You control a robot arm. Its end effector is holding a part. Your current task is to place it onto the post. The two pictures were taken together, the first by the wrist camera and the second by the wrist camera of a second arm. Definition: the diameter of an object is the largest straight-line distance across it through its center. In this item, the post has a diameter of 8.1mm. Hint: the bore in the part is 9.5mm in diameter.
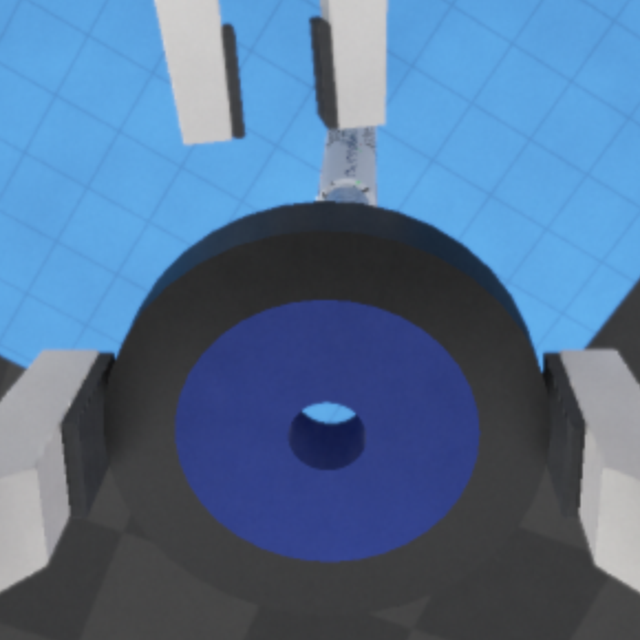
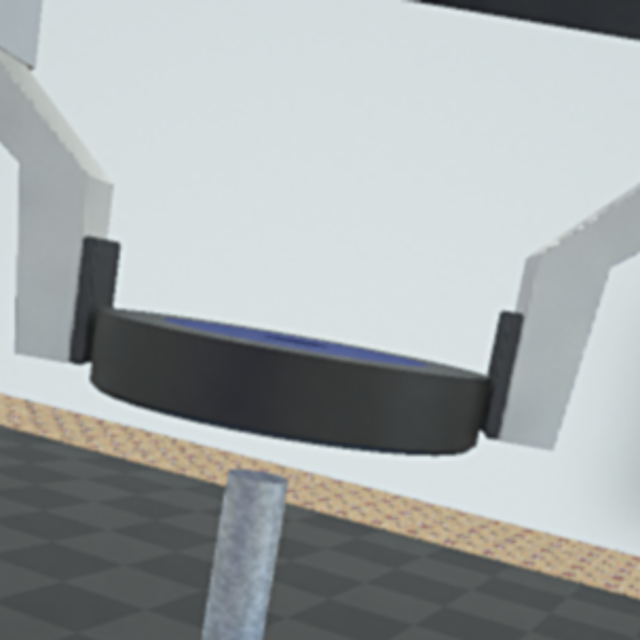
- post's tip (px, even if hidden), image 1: (341, 293)
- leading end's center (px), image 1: (330, 391)
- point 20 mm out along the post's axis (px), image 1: (335, 371)
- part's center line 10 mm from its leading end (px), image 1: (327, 436)
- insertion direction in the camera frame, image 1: [0.00, -0.31, 0.95]
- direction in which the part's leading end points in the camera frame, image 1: [0.00, -0.31, 0.95]
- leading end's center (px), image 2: (284, 414)
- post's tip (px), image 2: (258, 475)
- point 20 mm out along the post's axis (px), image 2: (283, 323)
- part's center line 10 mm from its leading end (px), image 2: (296, 342)
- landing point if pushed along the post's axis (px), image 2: (276, 465)
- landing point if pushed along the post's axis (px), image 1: (332, 362)
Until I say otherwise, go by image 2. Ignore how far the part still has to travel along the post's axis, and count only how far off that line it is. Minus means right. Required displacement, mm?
2 mm
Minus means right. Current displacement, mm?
-2 mm
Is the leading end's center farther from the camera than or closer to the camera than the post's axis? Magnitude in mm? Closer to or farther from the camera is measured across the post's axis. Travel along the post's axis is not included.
farther, 10 mm
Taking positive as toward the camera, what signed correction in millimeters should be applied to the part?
+10 mm
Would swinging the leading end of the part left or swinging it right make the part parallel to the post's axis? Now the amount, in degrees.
0°
